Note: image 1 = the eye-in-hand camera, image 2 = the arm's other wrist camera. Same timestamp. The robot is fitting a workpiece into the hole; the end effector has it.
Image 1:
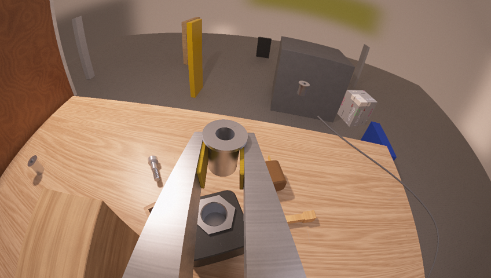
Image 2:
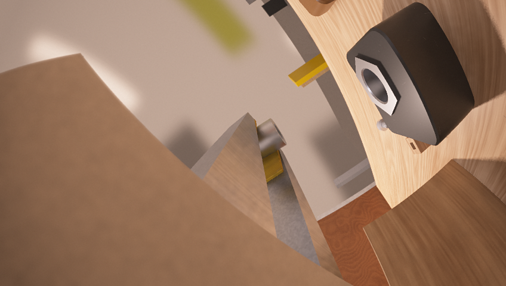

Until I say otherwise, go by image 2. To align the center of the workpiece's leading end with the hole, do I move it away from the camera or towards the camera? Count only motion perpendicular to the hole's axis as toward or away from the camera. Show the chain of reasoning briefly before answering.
Image 2: leading end at (278, 131), hole at (374, 86)
Image 1: leading end at (222, 165), hole at (213, 213)
Let g be the gap along the axis, d the offset away from image 2's camera, and s the offset downward in image 2
s ≈ -10.9 mm
In image 2 it looks 62.7 mm out along the axis: 0.92 g + 0.39 d + 0.02 s = 62.7
In image 1 it looks 32.5 mm out along the axis: 0.41 g + 0.88 d - 0.24 s = 32.5
Solving: g = 67.3 mm, d = 2.6 mm
So: towards

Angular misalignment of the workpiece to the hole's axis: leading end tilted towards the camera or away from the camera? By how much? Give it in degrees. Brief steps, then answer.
If it were straight, the workpiece would be seen about 97° from end-on
It's seen about 96° from end-on
Its tail end leans 97 - 96 = 1° towards the camera, so its leading end points away from the camera
So: 1° away

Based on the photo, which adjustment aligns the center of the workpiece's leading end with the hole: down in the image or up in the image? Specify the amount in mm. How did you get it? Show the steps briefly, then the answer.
Leading end at (278, 131), hole at (374, 86)
Gap along the axis ≈ 67.1 mm
Pushed straight in, it lands at (363, 72)
Its miss has a component of 17.5 px up in the image
Scale that way ≈ 1.61 px/mm
Offset = 17.5 / 1.61 = 10.9 mm
So: 10.9 mm down
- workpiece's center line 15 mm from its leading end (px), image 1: (223, 150)
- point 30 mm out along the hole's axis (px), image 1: (212, 199)
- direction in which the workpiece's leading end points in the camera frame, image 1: [-0.14, 0.72, 0.68]
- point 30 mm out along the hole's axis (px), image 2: (337, 112)
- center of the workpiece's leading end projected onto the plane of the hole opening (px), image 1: (223, 207)

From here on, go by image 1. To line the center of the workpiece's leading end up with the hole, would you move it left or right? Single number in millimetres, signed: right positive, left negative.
-9.4

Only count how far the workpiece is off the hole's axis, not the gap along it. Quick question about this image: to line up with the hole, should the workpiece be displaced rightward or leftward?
It should be displaced leftward.
